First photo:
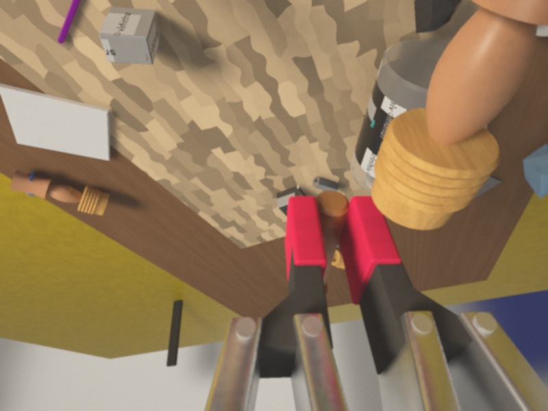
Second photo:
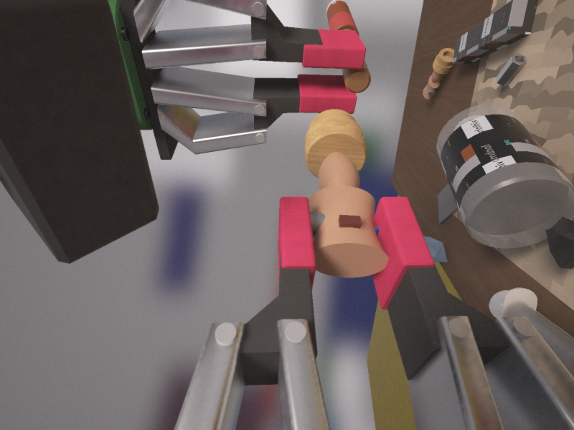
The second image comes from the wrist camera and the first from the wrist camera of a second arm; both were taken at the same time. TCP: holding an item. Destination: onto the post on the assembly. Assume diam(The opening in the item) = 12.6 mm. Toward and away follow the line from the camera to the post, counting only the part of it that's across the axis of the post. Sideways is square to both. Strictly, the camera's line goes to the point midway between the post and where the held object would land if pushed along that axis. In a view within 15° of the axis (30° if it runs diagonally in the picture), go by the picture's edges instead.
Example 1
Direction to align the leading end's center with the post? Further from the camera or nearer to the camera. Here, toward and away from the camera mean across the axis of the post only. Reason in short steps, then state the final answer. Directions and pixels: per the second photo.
The second photo: leading end at (332, 132), post at (358, 81)
The first photo: leading end at (411, 198), post at (333, 200)
Let g be the gap along the axis, d the offset away from the second photo's camera, and s the offset to the right in the second photo
s ≈ -15.4 mm
In the second photo it looks 16.6 mm out along the axis: 0.4 g + 0.91 d + 0.11 s = 16.6
In the first photo it looks 5.8 mm out along the axis: 0.69 g + 0.45 d + 0.57 s = 5.8
Solving: g = 11.2 mm, d = 15.2 mm
Answer: Nearer

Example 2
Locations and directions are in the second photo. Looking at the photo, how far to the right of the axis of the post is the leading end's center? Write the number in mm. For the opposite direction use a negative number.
-15.4

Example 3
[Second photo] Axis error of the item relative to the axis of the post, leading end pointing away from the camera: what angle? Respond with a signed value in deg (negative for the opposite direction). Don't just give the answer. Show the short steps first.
If it were straight, the item would be seen about 30° from end-on
It's seen about 30° from end-on
Its rear end leans 30 - 30 = 0°
Answer: 0
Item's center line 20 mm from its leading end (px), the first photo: (440, 142)
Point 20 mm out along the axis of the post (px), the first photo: (344, 153)
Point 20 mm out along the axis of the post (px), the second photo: (364, 101)
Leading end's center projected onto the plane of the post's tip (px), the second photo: (331, 120)
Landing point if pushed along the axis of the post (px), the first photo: (398, 222)
